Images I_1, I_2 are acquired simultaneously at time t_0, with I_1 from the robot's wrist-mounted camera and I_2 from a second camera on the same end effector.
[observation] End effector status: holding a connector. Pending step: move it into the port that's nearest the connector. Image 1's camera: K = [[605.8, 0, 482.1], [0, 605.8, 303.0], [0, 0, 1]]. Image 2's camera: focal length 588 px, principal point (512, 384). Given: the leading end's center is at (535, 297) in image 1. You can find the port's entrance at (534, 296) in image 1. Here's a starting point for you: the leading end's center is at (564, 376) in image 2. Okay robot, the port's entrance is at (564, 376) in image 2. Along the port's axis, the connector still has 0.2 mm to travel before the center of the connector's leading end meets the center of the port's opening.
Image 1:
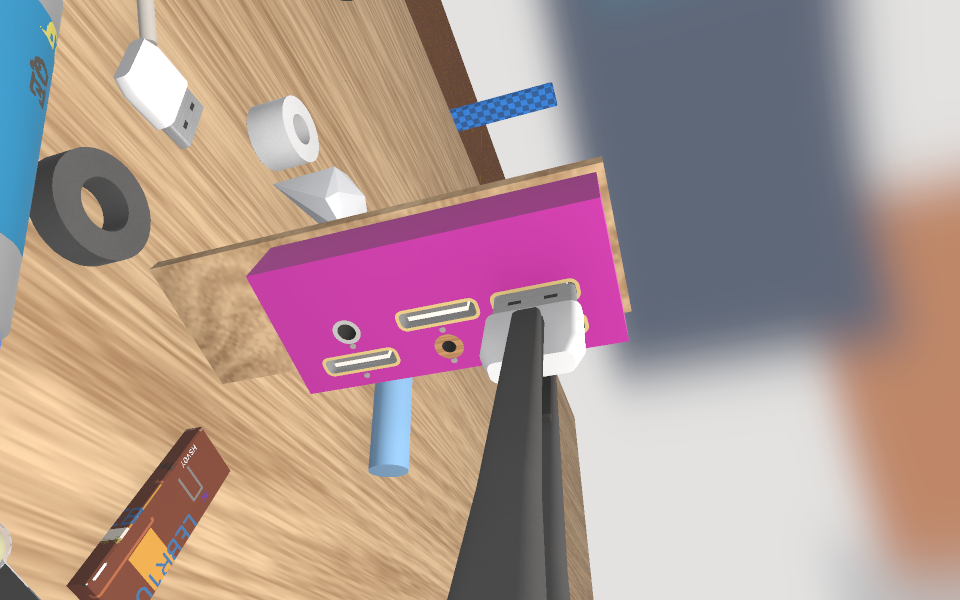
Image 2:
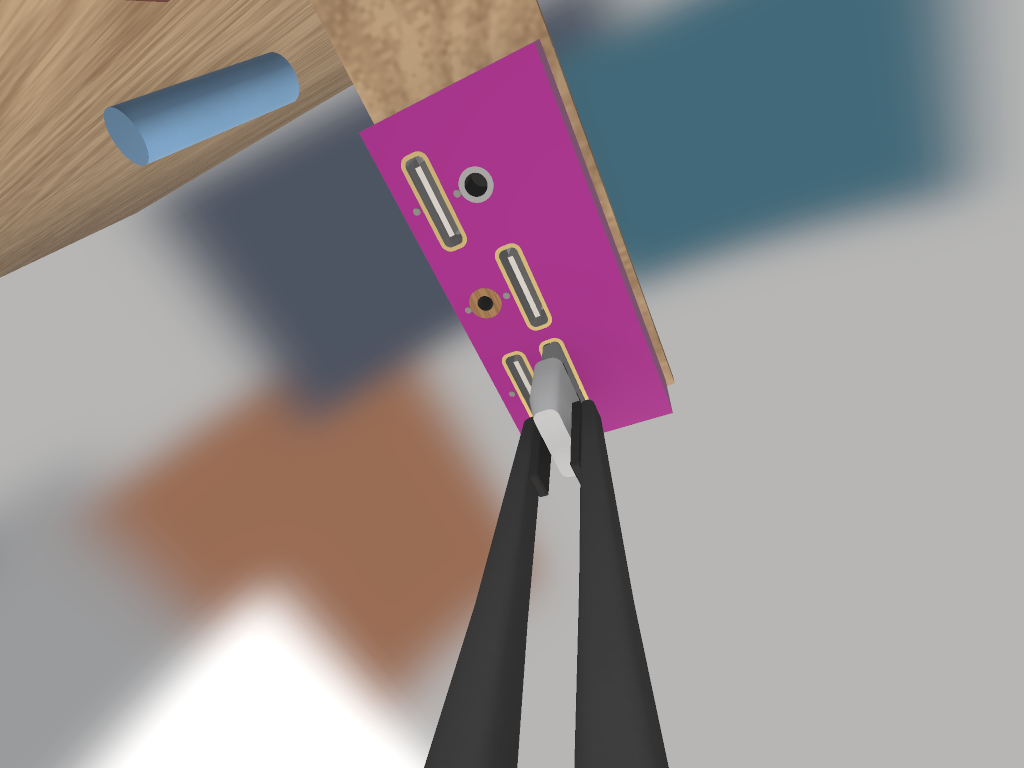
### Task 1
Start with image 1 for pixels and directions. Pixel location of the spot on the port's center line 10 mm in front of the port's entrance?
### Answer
(533, 314)
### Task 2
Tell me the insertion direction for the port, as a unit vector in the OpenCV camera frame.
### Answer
[0.10, -0.53, 0.84]
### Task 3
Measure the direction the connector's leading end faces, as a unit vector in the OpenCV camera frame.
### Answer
[0.10, -0.54, 0.84]
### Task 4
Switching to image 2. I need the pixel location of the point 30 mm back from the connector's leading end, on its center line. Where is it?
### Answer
(560, 435)
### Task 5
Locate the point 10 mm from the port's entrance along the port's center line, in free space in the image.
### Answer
(563, 393)
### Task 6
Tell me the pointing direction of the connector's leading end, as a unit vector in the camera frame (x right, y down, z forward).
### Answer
[0.11, -0.53, 0.84]
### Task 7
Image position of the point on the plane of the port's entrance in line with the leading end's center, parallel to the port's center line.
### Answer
(564, 376)
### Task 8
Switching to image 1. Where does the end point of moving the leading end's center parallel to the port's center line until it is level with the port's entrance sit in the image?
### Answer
(535, 296)
